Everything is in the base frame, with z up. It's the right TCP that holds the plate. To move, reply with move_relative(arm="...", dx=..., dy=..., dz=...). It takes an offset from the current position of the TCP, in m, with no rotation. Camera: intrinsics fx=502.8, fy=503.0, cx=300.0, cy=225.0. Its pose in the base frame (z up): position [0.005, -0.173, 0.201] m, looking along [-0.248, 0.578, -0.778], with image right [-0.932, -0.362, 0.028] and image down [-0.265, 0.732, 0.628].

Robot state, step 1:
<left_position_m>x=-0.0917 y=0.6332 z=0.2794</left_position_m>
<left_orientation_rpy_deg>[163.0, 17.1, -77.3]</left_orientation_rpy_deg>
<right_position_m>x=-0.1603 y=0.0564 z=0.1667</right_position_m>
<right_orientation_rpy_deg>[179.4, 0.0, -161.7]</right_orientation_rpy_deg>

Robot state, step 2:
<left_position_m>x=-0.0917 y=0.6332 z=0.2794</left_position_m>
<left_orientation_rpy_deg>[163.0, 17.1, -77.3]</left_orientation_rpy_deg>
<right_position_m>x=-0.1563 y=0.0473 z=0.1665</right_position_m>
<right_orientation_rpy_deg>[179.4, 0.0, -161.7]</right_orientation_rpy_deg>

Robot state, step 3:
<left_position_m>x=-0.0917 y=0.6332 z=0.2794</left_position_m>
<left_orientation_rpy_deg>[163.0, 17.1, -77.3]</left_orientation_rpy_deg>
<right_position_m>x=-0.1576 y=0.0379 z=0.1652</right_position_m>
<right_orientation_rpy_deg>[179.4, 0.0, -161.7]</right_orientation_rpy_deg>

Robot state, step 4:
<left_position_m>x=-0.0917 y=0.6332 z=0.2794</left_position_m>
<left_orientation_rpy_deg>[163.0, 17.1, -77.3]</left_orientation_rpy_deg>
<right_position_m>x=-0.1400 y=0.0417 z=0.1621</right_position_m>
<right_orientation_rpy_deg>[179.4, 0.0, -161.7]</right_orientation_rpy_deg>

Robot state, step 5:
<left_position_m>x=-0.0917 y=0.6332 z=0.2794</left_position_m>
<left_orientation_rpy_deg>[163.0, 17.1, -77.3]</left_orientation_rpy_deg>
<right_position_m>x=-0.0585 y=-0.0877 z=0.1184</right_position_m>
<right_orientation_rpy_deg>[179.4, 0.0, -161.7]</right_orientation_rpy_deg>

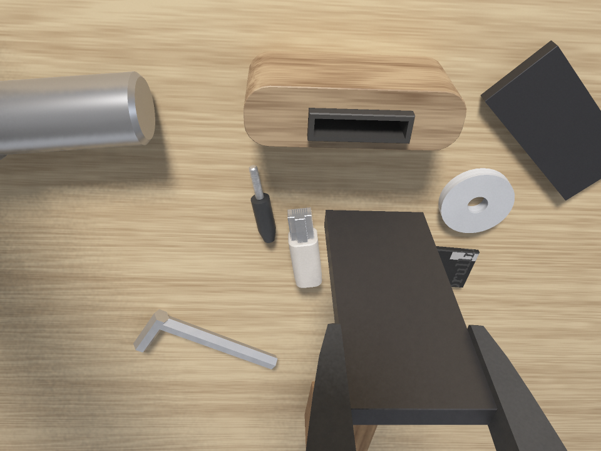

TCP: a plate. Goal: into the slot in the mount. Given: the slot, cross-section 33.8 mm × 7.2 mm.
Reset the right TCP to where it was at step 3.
move_relative(arm="right", dx=-0.0991, dy=0.1256, dz=0.0468)

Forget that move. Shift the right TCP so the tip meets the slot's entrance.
move_relative(arm="right", dx=0.0084, dy=-0.0161, dz=-0.0294)
